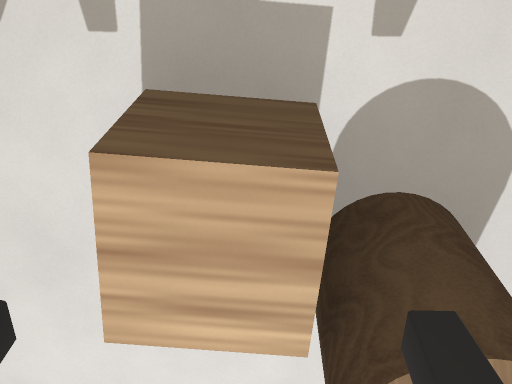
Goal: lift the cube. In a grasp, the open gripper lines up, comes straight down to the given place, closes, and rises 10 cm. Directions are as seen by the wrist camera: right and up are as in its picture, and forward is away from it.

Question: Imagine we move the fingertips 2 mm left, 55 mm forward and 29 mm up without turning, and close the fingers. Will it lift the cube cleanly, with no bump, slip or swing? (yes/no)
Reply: yes

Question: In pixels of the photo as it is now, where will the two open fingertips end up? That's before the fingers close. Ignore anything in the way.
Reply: (96, 175) and (340, 180)

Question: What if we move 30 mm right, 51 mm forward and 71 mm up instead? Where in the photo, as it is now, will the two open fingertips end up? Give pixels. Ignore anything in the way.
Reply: (200, 35) and (452, 39)
